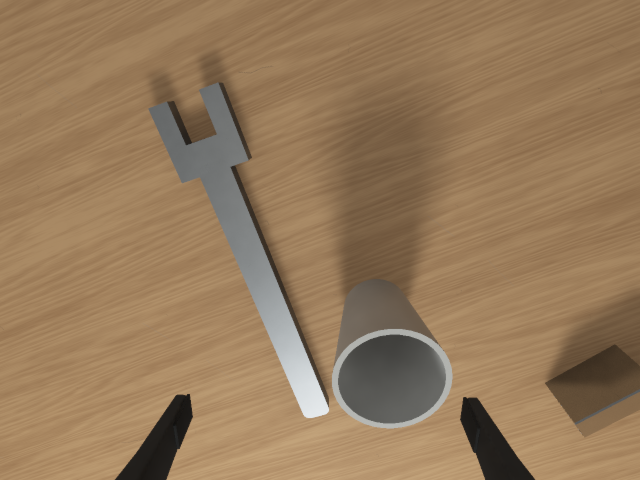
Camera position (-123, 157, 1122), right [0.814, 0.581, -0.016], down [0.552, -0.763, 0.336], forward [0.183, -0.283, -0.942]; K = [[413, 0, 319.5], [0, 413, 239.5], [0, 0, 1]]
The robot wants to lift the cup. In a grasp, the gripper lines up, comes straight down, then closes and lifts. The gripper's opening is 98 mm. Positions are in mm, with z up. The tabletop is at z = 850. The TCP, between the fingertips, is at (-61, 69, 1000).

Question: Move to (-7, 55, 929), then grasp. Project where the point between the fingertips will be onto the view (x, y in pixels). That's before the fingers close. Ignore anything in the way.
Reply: (389, 377)

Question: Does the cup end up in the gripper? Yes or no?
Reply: Yes

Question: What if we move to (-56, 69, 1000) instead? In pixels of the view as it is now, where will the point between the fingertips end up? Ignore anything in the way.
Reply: (337, 413)

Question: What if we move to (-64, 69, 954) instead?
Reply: (320, 332)

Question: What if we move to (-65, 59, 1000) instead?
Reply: (299, 418)
